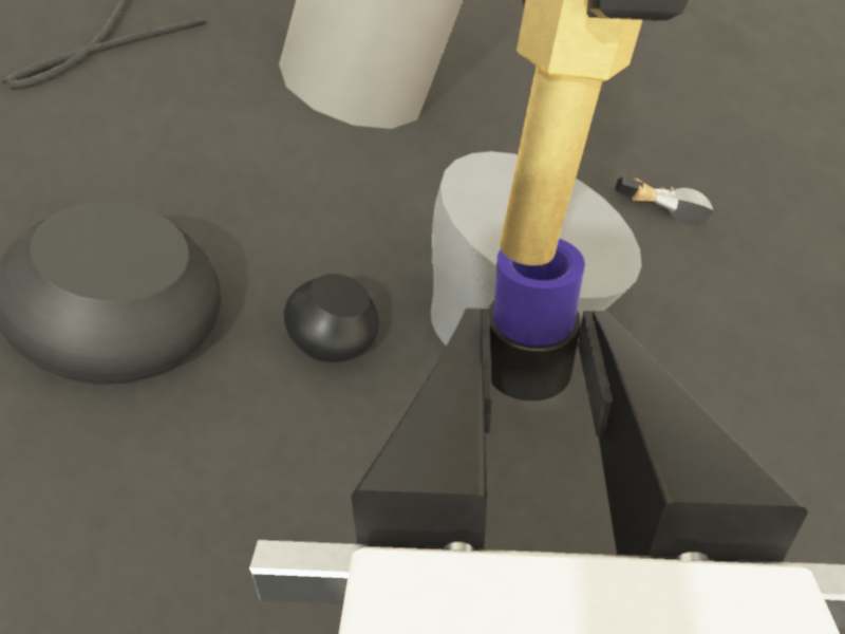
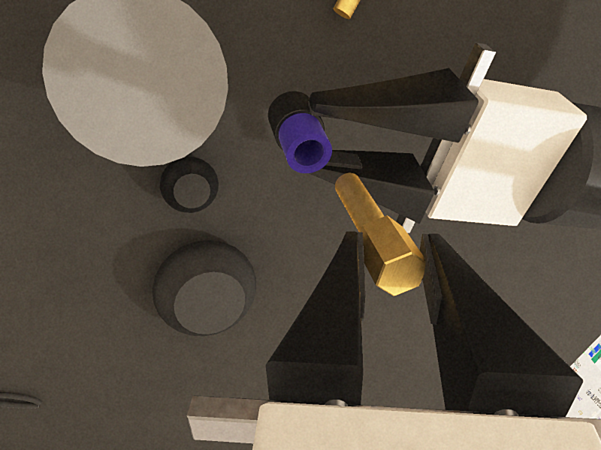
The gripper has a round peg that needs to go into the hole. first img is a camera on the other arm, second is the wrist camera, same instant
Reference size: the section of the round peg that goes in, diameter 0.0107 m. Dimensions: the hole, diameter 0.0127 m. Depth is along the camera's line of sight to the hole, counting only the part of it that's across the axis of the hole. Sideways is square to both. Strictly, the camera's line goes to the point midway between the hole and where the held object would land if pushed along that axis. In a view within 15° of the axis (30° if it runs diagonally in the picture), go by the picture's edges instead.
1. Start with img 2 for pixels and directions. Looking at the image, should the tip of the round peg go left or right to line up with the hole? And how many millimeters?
left, 8.6 mm
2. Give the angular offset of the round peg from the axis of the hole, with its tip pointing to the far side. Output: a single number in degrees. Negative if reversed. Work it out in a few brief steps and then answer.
If it were straight, the round peg would be seen about 42° from end-on
It's seen about 35° from end-on
Its rear end leans 42 - 35 = 7° to the near side, so its tip points to the far side
Answer: 7
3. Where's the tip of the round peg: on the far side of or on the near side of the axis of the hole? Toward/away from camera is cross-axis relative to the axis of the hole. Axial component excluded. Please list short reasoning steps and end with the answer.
Img 2: tip at [347, 184], hole at [309, 154]
Img 1: tip at [527, 248], hole at [540, 260]
Let g be the gap along the axis, d the offset away from img 2's camera, and s the offset to the right in img 2
s ≈ 8.6 mm
In img 2 it looks 17.7 mm out along the axis: 0.59 g + 0.81 d - 0.03 s = 17.7
In img 1 it looks 2.0 mm out along the axis: 0.79 g - 0.42 d - 0.44 s = 2.0
Solving: g = 13.8 mm, d = 12.1 mm
Answer: far side
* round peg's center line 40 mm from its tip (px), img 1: [577, 38]
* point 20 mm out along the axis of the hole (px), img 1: [549, 182]
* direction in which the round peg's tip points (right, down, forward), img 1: [-0.09, 0.75, 0.65]
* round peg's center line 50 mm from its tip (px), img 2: [393, 260]
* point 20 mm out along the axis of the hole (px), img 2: [322, 182]
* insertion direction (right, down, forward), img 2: [-0.23, -0.65, 0.73]
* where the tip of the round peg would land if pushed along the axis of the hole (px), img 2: [337, 165]
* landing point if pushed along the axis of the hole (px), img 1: [521, 301]
